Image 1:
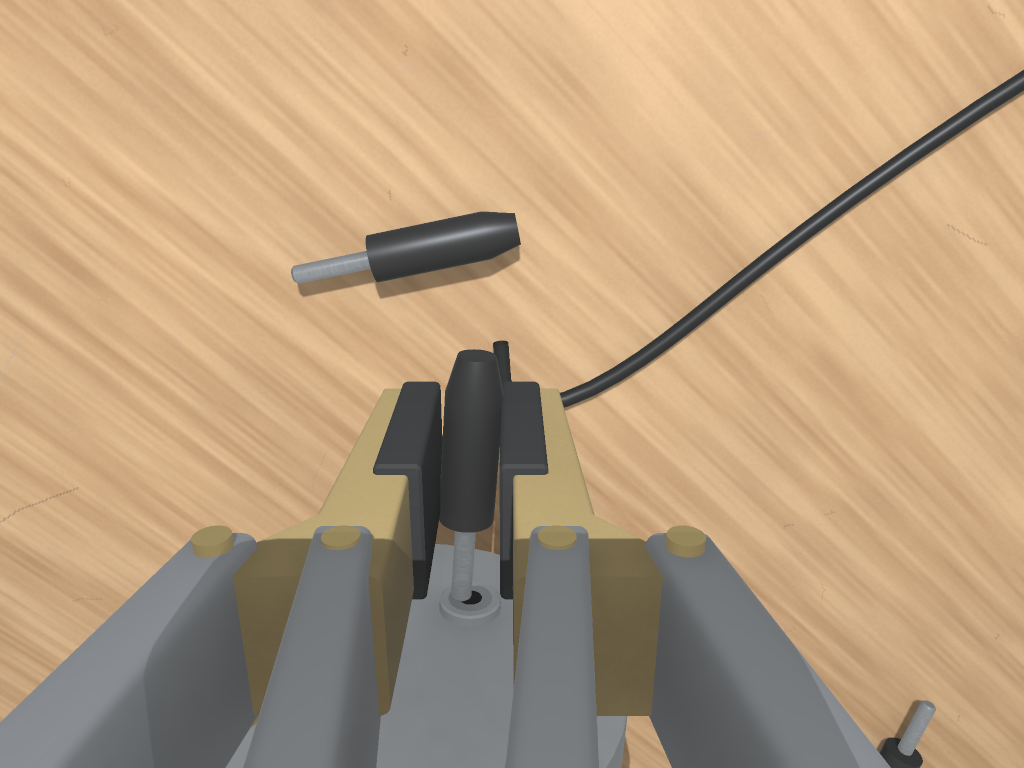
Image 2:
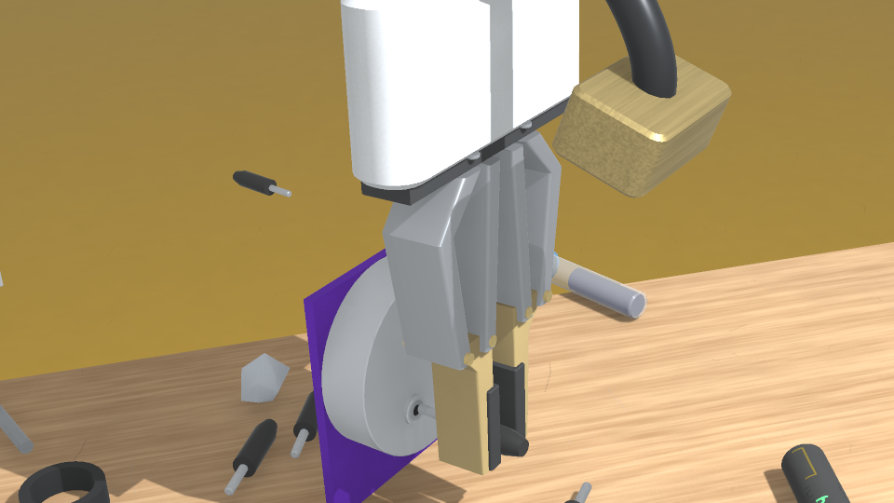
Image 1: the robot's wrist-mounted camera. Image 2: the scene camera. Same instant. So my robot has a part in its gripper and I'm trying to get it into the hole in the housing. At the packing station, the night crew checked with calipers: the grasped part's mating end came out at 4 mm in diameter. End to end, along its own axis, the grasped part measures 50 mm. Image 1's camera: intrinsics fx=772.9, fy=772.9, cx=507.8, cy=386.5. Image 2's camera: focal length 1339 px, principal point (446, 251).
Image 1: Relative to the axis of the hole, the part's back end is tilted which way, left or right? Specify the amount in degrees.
Right, 2 degrees
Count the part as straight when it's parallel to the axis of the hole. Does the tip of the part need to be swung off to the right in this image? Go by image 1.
Yes.
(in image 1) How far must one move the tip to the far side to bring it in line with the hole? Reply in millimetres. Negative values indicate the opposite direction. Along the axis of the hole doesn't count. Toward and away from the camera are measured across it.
0.1
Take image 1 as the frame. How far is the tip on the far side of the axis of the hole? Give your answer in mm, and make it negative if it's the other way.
-0.1
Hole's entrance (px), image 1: (470, 597)
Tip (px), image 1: (461, 597)
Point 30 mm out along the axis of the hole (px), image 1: (473, 461)
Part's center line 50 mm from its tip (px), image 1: (476, 358)
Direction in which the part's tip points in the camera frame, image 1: [-0.08, 0.93, 0.36]
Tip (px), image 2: (419, 407)
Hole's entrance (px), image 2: (416, 410)
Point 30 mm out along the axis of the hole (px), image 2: (478, 432)
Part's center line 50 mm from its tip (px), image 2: (522, 447)
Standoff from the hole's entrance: 0.2 mm
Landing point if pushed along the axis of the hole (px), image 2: (419, 407)
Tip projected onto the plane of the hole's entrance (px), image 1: (461, 597)
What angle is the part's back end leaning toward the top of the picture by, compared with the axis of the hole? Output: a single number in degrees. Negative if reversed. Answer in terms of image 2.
-1
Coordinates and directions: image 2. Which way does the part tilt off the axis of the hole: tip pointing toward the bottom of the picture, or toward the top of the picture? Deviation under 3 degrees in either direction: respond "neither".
neither
